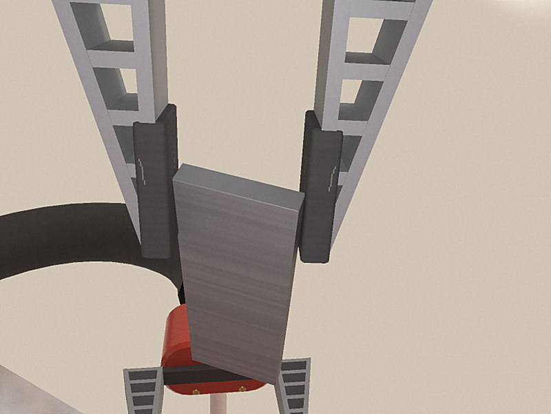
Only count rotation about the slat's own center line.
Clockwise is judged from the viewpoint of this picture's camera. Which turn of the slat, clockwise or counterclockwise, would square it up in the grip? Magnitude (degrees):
17° counterclockwise

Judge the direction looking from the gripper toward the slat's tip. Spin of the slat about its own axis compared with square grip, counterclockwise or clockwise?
Clockwise

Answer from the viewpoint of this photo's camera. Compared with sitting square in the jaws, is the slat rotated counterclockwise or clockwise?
Clockwise

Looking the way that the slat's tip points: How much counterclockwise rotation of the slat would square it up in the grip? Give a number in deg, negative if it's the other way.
17
